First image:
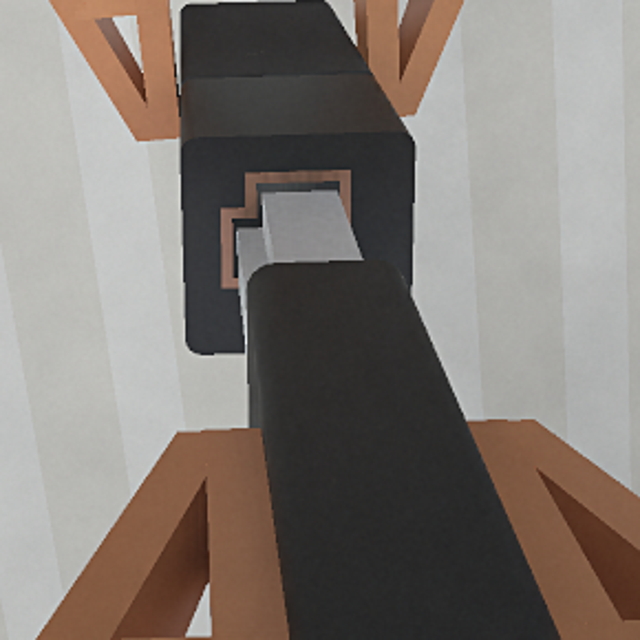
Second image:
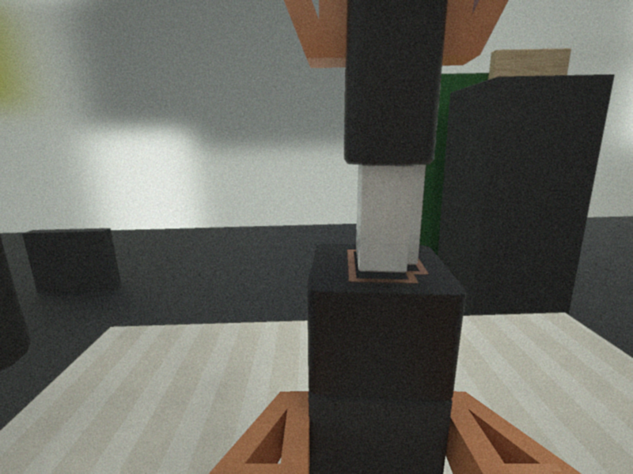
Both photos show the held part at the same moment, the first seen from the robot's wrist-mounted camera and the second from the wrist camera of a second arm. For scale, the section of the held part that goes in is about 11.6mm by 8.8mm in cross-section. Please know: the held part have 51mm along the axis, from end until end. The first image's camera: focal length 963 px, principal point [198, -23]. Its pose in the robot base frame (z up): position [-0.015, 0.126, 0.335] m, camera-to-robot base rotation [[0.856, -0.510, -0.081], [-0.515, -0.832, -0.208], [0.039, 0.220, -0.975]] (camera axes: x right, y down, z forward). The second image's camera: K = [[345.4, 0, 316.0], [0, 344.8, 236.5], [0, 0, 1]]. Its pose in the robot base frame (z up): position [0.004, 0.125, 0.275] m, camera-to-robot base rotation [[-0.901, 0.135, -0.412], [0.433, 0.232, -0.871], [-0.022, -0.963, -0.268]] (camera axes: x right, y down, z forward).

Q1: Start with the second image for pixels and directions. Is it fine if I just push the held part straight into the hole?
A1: Yes. It's lined up and straight, so push it straight in.
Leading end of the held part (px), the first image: [299, 251]
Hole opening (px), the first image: [298, 246]
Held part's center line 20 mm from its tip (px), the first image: [334, 395]
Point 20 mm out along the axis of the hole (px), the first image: [332, 386]
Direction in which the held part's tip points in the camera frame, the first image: [-0.02, -0.22, 0.98]
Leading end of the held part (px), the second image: [378, 258]
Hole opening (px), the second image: [378, 264]
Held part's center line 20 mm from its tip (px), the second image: [384, 125]
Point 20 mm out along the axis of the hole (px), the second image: [384, 131]
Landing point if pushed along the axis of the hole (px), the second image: [378, 264]
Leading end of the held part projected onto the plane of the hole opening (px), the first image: [298, 246]
